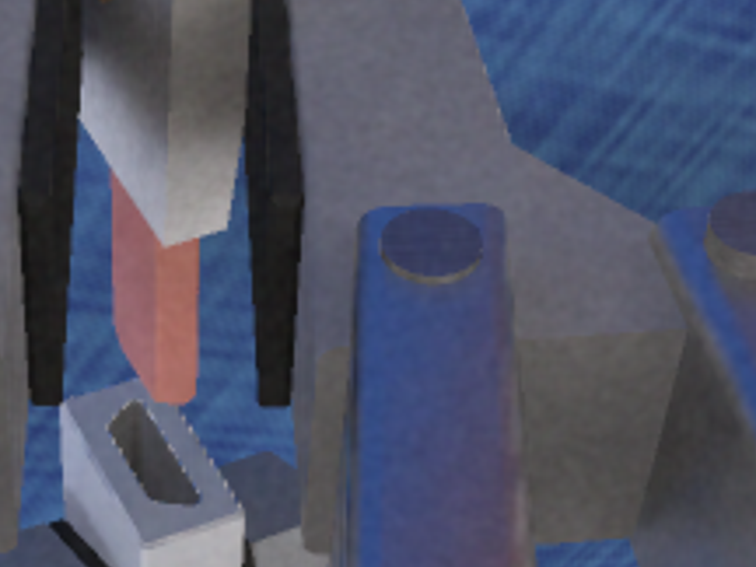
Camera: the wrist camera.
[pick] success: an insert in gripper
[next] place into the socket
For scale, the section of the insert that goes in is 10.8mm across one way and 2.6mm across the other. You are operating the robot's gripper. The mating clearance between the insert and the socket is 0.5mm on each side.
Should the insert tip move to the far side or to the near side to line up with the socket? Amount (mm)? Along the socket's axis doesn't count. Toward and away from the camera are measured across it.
0.0 mm
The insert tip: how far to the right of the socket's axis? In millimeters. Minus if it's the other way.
0.0
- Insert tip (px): (150, 370)
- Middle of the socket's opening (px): (149, 455)
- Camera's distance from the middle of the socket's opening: 14.9 cm
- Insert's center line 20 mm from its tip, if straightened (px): (150, 173)
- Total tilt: 0°
